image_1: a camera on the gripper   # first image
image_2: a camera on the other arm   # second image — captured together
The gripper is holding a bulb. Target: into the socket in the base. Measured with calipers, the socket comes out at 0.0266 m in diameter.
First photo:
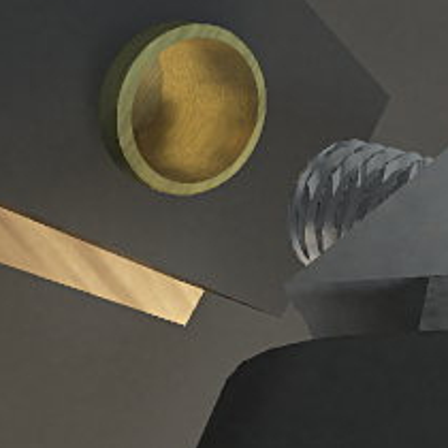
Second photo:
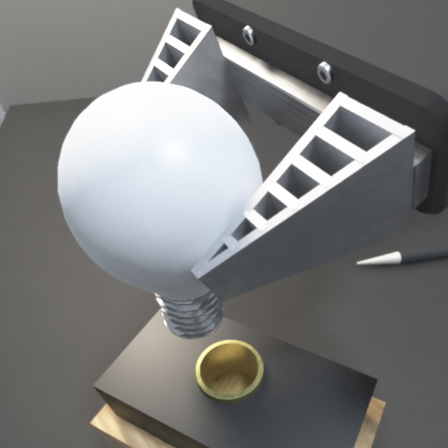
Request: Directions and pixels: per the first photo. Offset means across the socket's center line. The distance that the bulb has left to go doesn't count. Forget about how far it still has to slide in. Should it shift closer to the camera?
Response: Yes

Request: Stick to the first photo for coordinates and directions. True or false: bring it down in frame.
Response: False
